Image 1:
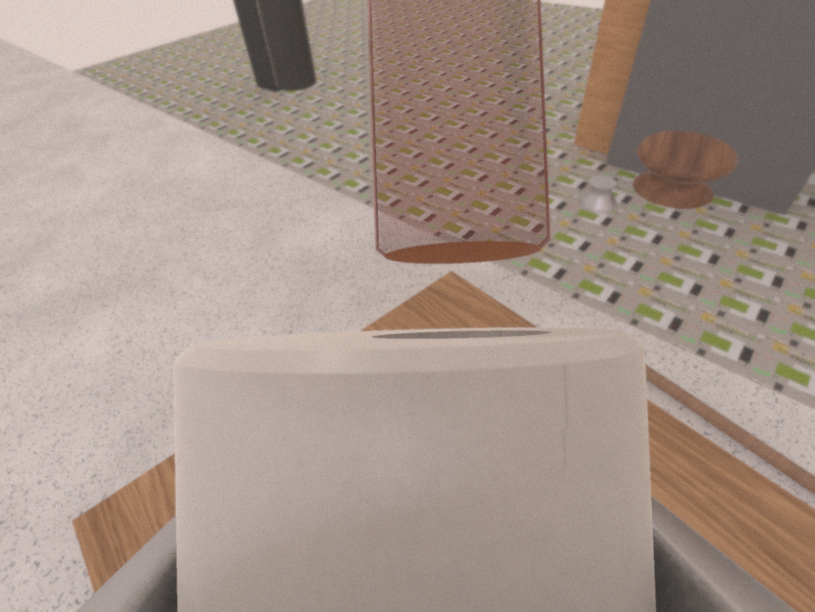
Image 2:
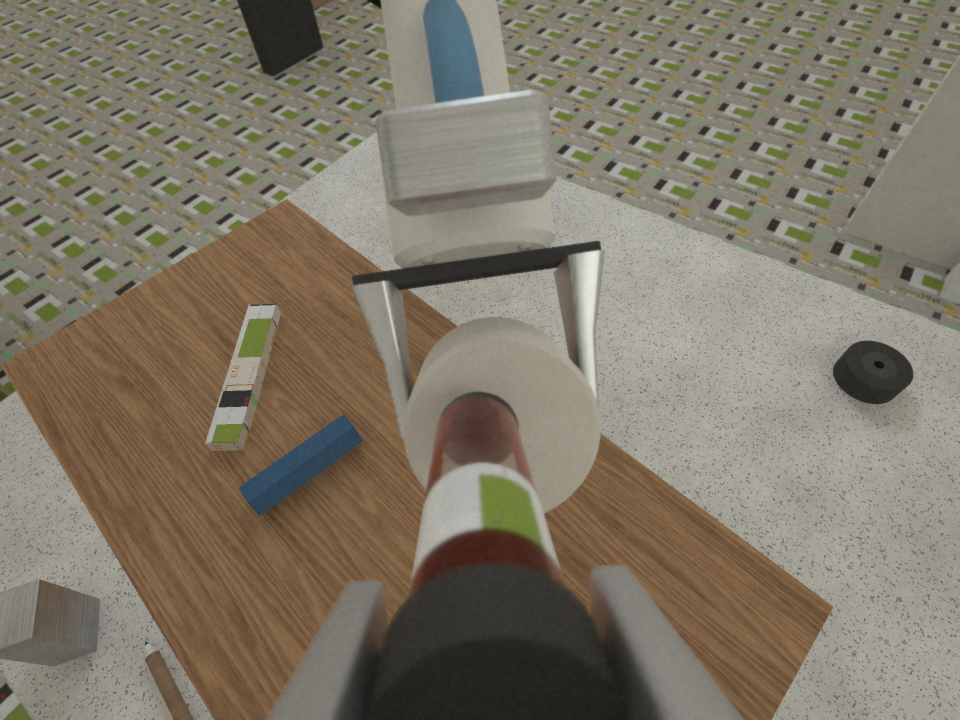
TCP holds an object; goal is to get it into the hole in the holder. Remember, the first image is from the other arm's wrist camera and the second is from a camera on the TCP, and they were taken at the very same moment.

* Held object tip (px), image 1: [461, 254]
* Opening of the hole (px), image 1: [459, 333]
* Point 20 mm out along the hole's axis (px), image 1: [455, 197]
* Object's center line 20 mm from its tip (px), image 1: [456, 113]
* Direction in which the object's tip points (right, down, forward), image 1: [0.03, 1.00, -0.03]
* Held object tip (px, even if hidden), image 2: [477, 435]
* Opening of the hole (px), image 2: [478, 431]
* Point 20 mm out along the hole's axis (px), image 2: [479, 455]
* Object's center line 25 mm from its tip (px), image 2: [479, 470]
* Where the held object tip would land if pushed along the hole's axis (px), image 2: [476, 422]
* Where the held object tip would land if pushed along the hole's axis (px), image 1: [463, 334]
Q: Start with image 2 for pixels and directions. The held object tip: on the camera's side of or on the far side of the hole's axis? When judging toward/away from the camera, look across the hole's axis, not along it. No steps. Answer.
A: Camera's side
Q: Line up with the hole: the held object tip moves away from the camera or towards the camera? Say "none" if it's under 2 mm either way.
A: Away
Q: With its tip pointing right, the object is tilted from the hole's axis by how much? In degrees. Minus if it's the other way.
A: 0
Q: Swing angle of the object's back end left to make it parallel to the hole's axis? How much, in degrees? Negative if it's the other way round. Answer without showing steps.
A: 0
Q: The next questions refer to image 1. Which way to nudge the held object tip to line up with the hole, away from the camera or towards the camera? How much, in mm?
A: 2.7 mm away
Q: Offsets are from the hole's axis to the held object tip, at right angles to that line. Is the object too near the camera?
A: Yes
